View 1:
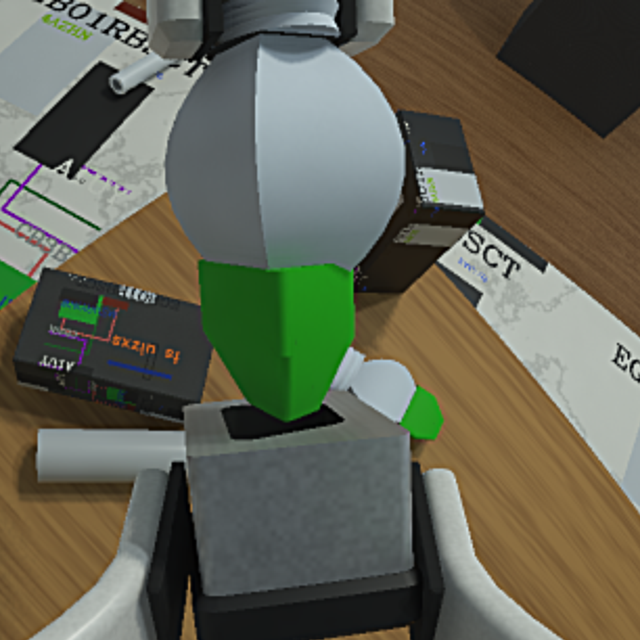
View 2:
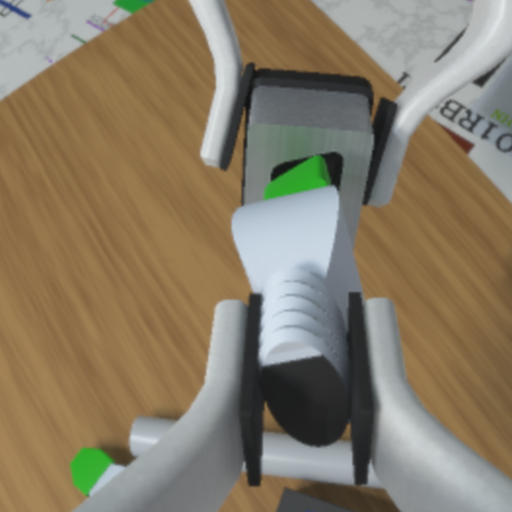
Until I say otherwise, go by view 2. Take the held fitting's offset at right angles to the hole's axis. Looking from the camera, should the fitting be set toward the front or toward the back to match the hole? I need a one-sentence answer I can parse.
It should be set toward the back.
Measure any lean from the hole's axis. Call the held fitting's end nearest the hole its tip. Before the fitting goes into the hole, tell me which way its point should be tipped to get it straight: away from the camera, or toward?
Toward
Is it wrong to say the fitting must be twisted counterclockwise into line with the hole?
Yes
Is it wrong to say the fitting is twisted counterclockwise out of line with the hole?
No
